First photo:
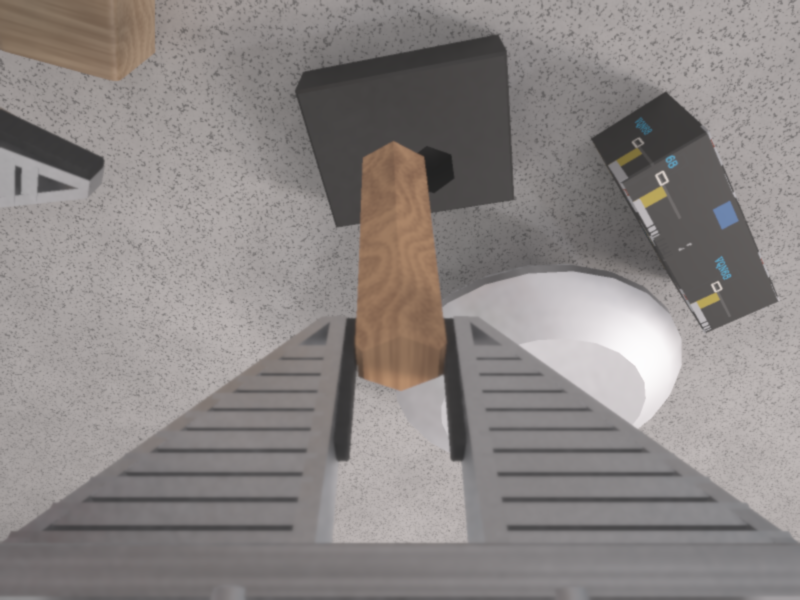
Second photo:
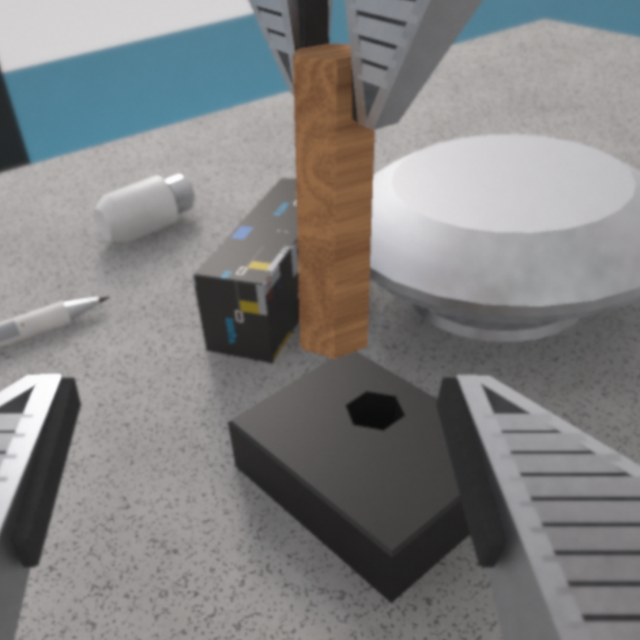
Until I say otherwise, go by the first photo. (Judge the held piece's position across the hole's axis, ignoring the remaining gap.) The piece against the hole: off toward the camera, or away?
toward the camera

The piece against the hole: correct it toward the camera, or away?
away

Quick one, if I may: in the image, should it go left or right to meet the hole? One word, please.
right

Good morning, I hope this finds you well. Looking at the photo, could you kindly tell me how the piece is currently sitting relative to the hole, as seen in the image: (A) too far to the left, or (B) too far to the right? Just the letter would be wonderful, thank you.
A

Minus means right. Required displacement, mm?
-10.6 mm

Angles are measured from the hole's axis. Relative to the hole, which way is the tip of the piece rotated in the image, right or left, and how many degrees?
Left, 2 degrees

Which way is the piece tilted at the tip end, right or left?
Left

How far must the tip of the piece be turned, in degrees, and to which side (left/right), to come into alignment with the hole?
2 degrees, right

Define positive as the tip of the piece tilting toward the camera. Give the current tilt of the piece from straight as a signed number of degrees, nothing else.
4

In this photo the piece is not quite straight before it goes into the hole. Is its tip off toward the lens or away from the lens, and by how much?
Toward the lens, 4°

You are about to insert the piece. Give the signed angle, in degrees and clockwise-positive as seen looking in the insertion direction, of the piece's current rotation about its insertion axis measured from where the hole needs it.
+10°

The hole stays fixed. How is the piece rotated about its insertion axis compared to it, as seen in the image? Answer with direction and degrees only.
clockwise 10 degrees
